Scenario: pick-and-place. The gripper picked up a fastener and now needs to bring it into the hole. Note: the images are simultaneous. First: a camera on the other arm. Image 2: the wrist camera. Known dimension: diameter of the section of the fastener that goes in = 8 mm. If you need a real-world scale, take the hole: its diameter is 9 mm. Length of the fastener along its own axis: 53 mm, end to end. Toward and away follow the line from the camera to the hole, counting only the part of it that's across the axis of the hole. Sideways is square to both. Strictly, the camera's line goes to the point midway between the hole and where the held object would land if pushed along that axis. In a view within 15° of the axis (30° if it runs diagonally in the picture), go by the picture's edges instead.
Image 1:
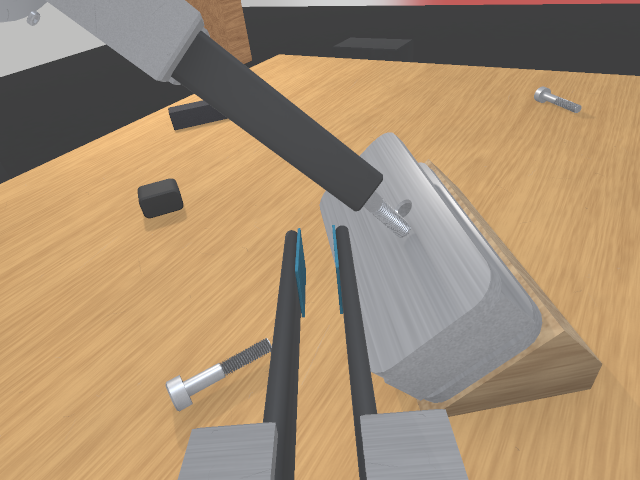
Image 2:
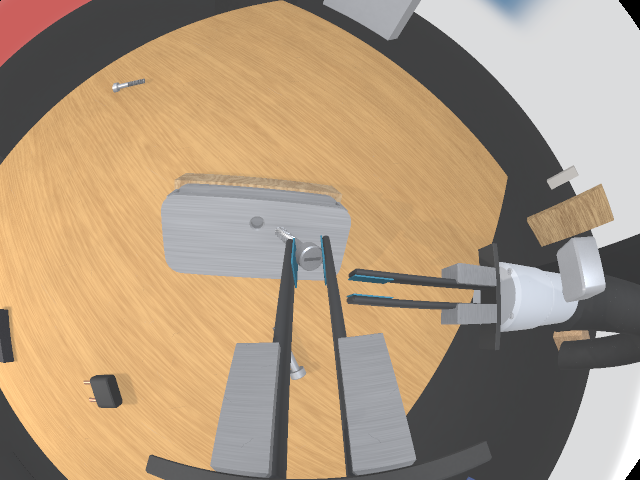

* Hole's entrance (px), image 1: (402, 209)
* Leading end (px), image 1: (403, 229)
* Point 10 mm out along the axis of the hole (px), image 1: (389, 198)
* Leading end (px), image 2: (279, 231)
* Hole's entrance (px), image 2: (257, 223)
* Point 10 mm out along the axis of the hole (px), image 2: (257, 228)
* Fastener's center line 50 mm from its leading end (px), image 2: (310, 257)
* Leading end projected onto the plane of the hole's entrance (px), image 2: (279, 229)
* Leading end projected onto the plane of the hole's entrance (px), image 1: (407, 233)
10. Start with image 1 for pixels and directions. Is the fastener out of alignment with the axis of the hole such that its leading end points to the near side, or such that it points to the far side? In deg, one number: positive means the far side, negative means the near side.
16
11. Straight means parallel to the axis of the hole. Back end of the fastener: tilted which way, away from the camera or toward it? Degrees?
Toward the camera, 16°
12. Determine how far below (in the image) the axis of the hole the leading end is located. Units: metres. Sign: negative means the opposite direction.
0.0074
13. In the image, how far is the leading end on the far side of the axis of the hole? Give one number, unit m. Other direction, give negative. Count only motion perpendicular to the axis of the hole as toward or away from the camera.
-0.0157
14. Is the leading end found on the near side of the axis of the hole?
Yes
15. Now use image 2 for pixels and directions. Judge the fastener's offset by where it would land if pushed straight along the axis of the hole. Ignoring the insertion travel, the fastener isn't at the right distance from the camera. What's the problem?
It's too far from the camera.
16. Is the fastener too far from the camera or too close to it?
Too far from the camera, by 6.5 mm.
